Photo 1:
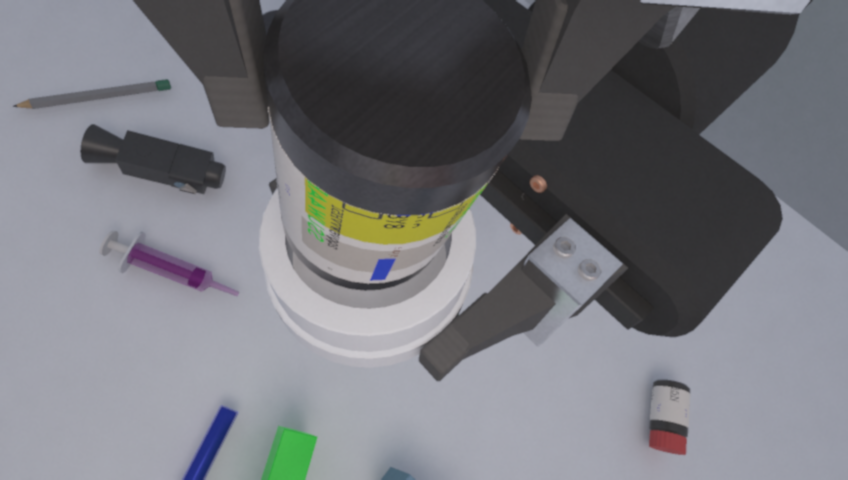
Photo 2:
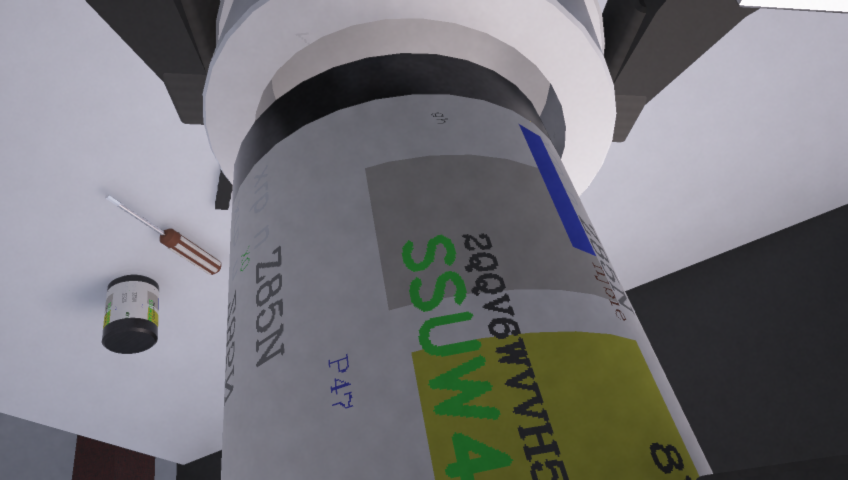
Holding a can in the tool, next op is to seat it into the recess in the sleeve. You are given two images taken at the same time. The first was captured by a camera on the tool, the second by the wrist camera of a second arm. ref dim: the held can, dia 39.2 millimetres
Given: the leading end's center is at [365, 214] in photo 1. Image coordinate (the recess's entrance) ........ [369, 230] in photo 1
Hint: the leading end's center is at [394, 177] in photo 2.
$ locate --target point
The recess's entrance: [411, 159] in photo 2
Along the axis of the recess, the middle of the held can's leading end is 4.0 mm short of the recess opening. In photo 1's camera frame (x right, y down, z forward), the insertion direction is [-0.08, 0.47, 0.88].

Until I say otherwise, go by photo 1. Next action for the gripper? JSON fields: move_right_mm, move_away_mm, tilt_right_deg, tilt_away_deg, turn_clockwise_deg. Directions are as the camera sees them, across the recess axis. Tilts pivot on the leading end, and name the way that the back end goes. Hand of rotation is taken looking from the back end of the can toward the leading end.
{"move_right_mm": 0.9, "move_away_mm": -2.1, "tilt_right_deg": -7, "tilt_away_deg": 7, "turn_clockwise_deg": 0}
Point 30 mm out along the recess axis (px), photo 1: [366, 155]
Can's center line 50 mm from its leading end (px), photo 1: [400, 82]
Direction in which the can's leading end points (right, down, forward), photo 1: [-0.21, 0.35, 0.91]
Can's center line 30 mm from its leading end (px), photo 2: [442, 405]
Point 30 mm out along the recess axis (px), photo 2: [409, 374]
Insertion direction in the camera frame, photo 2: [-0.01, -0.82, 0.57]
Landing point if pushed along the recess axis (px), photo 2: [394, 155]
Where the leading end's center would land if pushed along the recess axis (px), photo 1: [365, 222]

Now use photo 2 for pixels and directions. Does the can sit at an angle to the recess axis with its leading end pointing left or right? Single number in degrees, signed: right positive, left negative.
-10

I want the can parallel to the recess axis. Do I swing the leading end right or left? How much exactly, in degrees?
Right, 10°

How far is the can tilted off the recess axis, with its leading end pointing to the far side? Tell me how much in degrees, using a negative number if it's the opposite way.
1
